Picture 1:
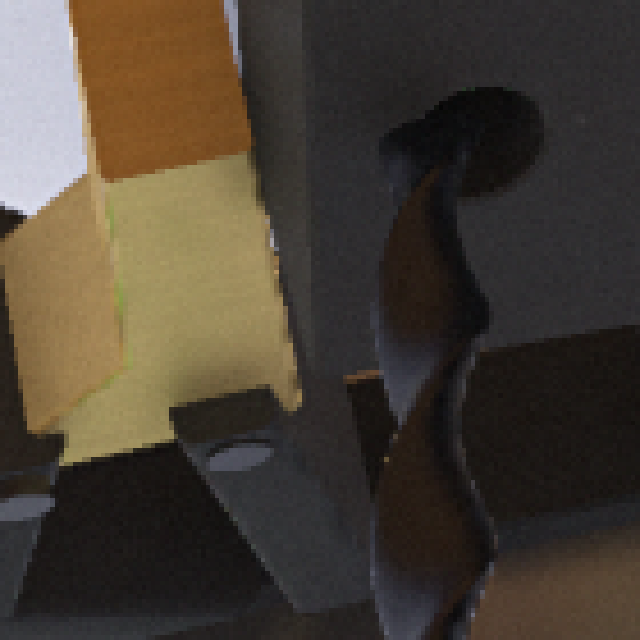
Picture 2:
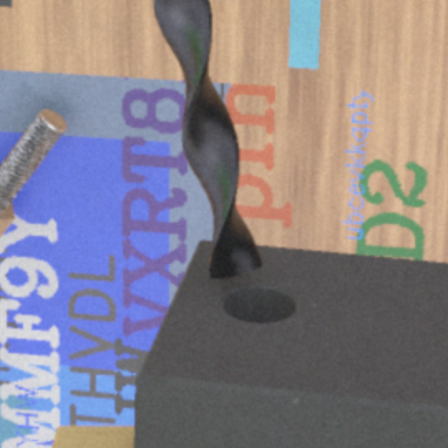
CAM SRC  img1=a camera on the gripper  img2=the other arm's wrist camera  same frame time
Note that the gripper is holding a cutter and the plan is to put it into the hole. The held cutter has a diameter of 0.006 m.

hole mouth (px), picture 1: [477, 145]
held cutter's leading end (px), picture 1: [431, 135]
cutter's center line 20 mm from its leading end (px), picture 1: [433, 408]
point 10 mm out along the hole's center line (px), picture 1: [524, 270]
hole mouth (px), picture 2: [259, 303]
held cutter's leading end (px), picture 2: [236, 270]
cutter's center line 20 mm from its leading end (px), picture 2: [200, 97]
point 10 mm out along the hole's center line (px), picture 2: [263, 216]
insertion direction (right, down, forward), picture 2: [-0.05, 0.98, 0.21]
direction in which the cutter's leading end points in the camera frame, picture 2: [0.18, 0.97, 0.17]
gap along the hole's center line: 2 mm
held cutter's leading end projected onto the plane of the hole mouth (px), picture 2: [236, 287]
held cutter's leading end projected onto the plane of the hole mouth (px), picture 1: [422, 112]

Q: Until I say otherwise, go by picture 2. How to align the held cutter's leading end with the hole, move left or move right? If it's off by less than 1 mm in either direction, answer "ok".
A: right

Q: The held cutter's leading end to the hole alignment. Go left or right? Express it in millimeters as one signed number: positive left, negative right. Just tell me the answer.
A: -3

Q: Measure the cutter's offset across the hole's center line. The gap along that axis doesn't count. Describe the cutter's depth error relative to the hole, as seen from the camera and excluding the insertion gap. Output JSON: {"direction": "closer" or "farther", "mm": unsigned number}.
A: {"direction": "farther", "mm": 3}

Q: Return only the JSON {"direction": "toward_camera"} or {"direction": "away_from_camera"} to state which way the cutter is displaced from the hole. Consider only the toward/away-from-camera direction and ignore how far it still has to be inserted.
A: {"direction": "away_from_camera"}

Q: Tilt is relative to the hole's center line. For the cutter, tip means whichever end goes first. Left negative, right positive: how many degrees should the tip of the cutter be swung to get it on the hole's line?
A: -13°

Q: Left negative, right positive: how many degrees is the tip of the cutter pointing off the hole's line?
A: 13°

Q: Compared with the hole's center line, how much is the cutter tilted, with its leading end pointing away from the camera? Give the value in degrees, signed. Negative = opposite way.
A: -2

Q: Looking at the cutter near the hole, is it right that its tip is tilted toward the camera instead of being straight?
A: Yes
